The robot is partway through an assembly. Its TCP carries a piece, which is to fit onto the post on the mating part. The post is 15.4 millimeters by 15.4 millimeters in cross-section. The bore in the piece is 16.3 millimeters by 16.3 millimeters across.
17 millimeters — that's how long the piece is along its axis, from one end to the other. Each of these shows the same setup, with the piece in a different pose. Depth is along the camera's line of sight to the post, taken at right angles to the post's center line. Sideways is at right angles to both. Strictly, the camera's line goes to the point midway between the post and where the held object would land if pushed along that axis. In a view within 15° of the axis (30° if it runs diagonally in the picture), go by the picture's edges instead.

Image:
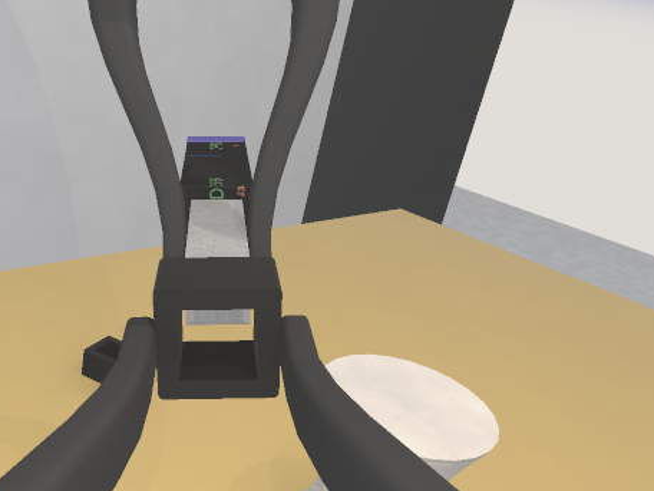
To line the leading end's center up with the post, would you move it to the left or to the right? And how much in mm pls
0 mm
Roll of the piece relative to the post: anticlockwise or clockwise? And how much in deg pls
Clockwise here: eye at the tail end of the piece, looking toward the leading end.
0°
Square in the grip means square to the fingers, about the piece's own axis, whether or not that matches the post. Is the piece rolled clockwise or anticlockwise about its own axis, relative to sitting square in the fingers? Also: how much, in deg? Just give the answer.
0°
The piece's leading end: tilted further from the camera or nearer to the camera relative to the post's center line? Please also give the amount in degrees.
0°
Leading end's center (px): [217, 309]
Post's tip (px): [217, 299]
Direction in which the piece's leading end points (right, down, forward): [-0.03, -0.42, 0.91]

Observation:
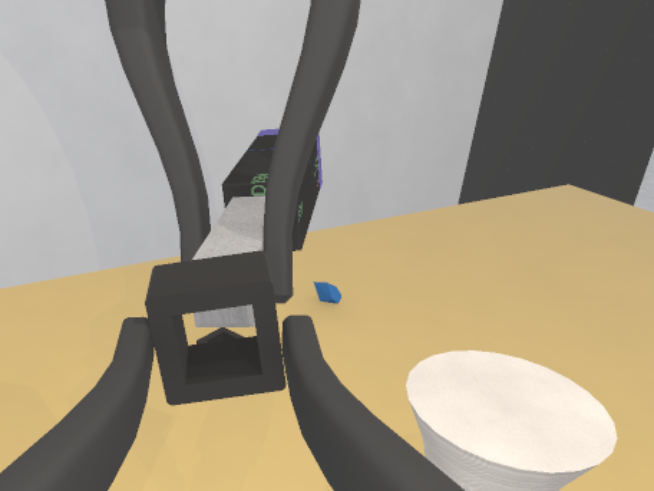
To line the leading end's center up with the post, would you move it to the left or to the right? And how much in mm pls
0 mm
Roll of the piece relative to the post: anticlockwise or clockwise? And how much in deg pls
1° anticlockwise
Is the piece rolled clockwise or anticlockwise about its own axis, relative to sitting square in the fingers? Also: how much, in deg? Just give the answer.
8° anticlockwise
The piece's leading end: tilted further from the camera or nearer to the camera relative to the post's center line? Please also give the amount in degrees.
7° further
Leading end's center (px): [217, 309]
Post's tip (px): [220, 301]
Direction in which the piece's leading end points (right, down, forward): [-0.03, -0.42, 0.91]

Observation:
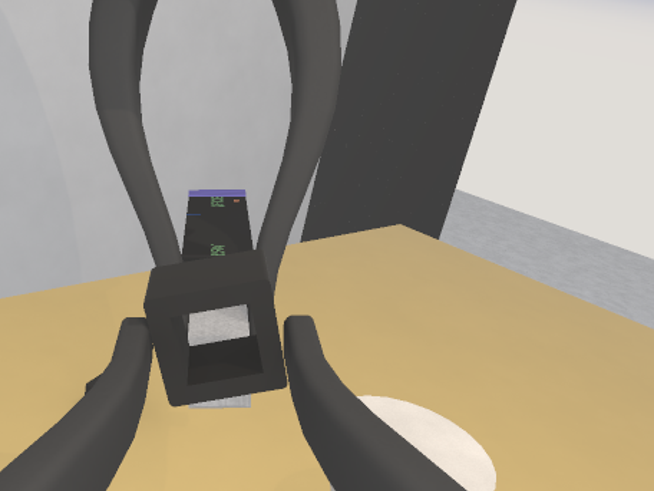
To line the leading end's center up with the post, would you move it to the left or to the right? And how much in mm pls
0 mm
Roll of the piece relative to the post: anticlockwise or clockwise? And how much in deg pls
10° anticlockwise
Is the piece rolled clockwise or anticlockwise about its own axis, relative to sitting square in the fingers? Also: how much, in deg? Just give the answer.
10° anticlockwise
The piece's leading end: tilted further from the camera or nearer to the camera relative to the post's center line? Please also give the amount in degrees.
0°
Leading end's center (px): [217, 309]
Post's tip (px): [219, 385]
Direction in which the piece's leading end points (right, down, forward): [-0.03, -0.42, 0.91]
